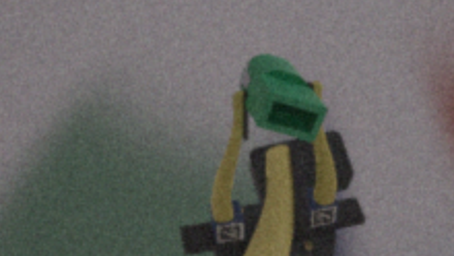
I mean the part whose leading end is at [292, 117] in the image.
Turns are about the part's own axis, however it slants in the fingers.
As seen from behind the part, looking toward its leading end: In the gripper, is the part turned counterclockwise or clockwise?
Counterclockwise

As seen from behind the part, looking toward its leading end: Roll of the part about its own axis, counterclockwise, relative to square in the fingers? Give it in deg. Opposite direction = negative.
25
